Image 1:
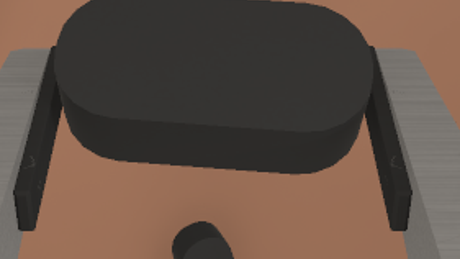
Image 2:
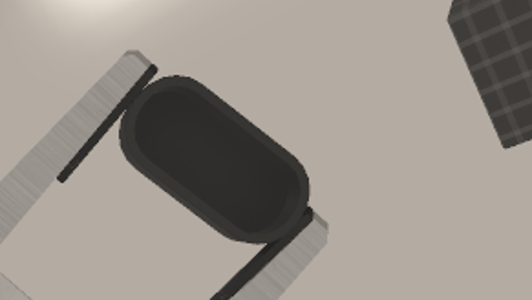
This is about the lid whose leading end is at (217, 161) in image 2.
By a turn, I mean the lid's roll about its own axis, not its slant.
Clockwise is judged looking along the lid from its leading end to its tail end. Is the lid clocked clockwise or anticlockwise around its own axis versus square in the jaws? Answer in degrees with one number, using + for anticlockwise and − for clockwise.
4
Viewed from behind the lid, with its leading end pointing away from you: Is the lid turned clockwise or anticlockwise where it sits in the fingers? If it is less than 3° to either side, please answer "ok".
Clockwise
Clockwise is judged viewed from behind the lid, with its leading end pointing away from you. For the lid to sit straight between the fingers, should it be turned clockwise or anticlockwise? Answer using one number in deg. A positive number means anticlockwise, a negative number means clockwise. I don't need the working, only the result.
4
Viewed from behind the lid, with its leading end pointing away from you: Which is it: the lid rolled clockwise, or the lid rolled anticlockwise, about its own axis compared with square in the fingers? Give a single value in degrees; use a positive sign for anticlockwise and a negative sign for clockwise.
-4
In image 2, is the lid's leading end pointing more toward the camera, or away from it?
Toward
